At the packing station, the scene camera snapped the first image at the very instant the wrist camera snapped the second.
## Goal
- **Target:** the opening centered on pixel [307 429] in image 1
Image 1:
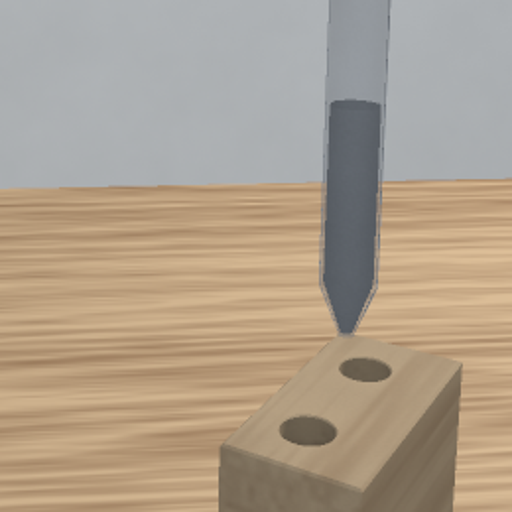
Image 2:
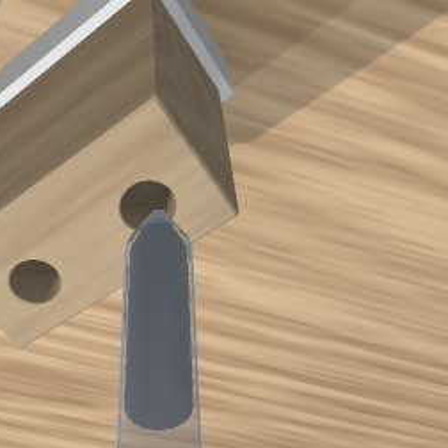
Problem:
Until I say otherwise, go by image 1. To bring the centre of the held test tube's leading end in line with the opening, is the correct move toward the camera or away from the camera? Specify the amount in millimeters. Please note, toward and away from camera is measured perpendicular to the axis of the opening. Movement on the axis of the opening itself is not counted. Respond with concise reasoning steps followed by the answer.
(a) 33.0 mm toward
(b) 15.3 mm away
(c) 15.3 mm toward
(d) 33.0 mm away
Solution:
Image 1: tip at (346, 335), opening at (307, 429)
Image 2: tip at (158, 216), opening at (148, 207)
Let g be the gap along the axis, d the offset away from image 1's camera, and s the offset to the right in image 1
s ≈ 7.9 mm
In image 1 it looks 20.5 mm out along the axis: 0.87 g + 0.5 d - 0.01 s = 20.5
In image 2 it looks 2.0 mm across the axis (right is positive): -0.56 d - 0.83 s = 2.0
Solving: g = 32.4 mm, d = -15.3 mm
So: b
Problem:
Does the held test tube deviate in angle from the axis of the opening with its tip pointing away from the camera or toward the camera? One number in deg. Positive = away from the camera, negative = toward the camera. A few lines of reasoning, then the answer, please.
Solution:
If it were straight, the held test tube would be seen about 65° from end-on
It's seen about 67° from end-on
Its back end leans 67 - 65 = 2° away from the camera, so its tip points toward the camera
So: -2
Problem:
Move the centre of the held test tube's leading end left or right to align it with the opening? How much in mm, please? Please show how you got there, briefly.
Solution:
Tip at (346, 335), opening at (307, 429)
Gap along the axis ≈ 32.5 mm
Pushed straight in, it lands at (340, 468)
Its miss has a component of 34.3 px right
Scale that way ≈ 4.33 px/mm
Offset = 34.3 / 4.33 = 7.9 mm
So: 7.9 mm left
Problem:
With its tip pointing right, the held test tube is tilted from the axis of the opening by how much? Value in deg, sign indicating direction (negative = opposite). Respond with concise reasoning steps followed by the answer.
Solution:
Tip at (346, 335)
50 mm back along its center line: (355, 113)
If it were straight, that would be at (355, 116)
The difference has a component of 0.5 px left
At about 4.74 px/mm, that's 0.5 / 4.74 = 0.1 mm
Its back end leans asin(0.1 / 50) = 0° that way
So: 0
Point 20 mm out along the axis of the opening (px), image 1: (310, 352)
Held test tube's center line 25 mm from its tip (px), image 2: (158, 297)
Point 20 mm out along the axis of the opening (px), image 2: (149, 255)
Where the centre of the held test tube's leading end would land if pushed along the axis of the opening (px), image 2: (155, 138)
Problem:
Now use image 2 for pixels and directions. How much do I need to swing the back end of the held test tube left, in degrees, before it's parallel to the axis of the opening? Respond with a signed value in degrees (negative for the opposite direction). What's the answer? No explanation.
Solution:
-1
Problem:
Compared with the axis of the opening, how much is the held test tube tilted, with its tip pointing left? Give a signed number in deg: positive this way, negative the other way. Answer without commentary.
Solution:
-1
